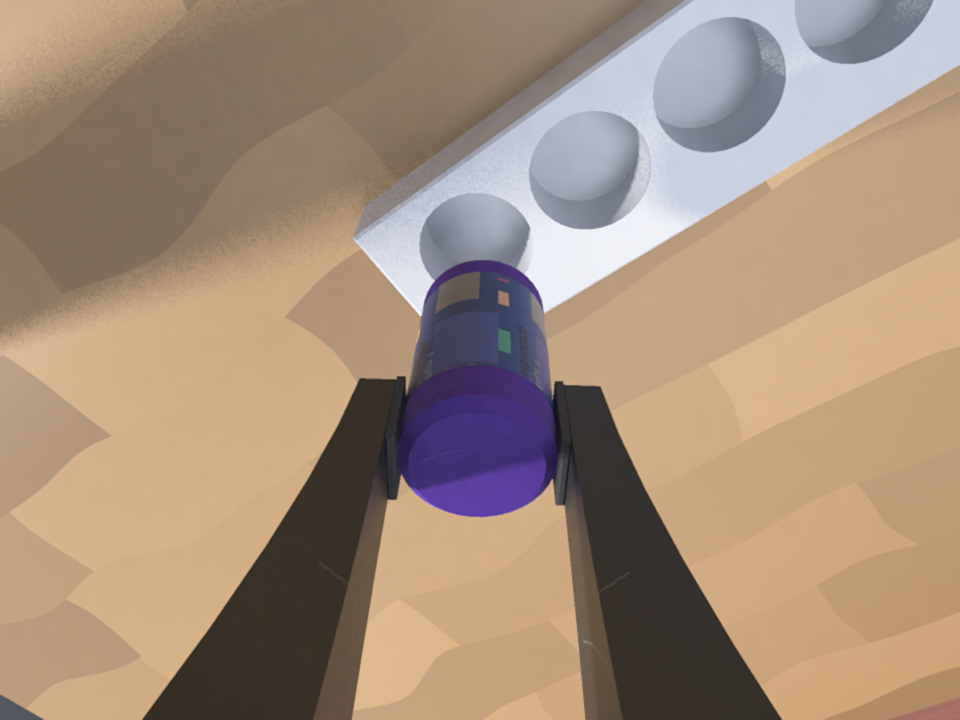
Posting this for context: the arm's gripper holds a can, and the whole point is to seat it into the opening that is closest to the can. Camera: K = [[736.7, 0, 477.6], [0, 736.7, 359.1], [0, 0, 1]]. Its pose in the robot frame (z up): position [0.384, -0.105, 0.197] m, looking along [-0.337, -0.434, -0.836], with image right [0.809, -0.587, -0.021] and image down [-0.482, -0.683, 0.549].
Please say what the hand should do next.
Shift the can 2.3 mm to the left. Then push it straight in.
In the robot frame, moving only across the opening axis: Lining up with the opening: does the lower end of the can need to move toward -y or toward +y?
+y
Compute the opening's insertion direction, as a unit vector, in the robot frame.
[0.00, 0.00, -1.00]
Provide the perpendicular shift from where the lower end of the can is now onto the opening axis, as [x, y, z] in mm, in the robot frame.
[-2.4, 0.6, 0.0]
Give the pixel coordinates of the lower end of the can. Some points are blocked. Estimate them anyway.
[483, 310]
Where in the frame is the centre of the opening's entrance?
[476, 247]
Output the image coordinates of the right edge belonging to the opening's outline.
[533, 250]
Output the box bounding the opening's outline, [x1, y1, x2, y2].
[419, 192, 533, 298]
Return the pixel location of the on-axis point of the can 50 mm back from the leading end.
[477, 463]
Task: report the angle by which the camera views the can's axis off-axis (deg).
29°
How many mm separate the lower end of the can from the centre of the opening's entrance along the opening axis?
34.0 mm
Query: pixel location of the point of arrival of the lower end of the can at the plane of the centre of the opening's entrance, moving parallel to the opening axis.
[485, 244]
